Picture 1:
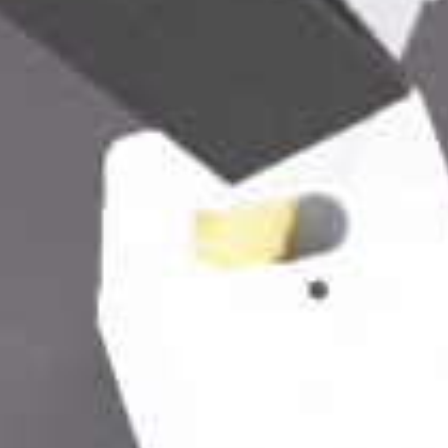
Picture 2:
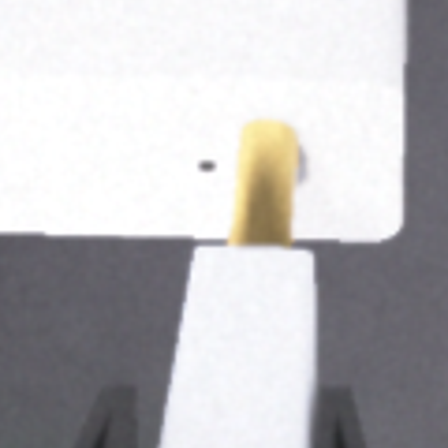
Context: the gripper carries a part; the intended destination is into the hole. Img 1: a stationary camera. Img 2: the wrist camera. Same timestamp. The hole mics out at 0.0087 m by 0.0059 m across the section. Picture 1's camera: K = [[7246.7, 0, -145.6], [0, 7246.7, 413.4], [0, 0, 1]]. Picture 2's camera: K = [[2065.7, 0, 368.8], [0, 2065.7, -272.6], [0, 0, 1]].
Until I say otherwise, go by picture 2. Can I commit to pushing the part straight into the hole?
No. Tilt the part's rear end 4° towards the camera, pivoting on its tip. Shift the part 1 mm right and 5 mm away from the camera. Then push it straight in.
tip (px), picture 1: (237, 240)
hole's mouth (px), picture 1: (295, 226)
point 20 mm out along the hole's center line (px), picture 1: (308, 81)
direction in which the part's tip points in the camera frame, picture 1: [-0.07, 0.51, 0.85]
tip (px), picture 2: (268, 140)
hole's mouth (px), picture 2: (273, 166)
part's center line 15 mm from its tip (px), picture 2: (255, 299)
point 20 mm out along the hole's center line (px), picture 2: (259, 372)
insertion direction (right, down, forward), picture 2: [0.03, -0.71, 0.70]
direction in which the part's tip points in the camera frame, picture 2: [0.04, -0.76, 0.65]
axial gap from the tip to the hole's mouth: 0 mm
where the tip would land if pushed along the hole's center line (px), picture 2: (268, 136)
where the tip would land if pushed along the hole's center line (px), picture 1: (237, 243)
